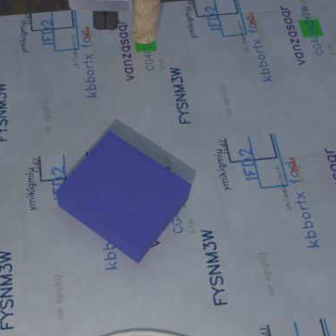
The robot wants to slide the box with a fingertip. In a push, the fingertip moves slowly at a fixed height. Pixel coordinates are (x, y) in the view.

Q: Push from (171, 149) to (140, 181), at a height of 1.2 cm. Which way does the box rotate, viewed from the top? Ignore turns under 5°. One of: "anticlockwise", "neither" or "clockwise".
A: neither
